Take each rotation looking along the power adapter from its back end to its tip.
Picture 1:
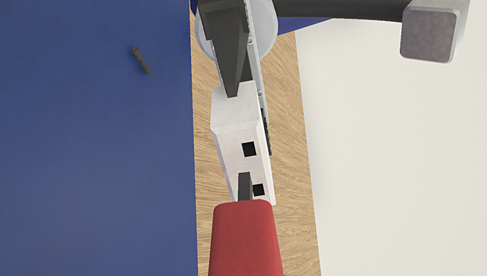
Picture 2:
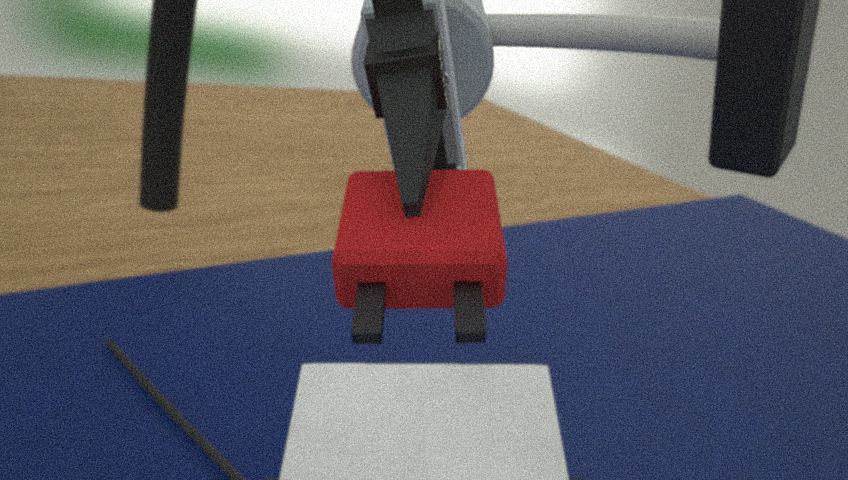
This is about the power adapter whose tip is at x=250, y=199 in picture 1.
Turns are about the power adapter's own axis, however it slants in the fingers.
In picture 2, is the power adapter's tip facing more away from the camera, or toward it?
Toward
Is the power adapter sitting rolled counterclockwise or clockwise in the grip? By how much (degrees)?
Counterclockwise, 8°
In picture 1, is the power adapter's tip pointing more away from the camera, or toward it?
Away
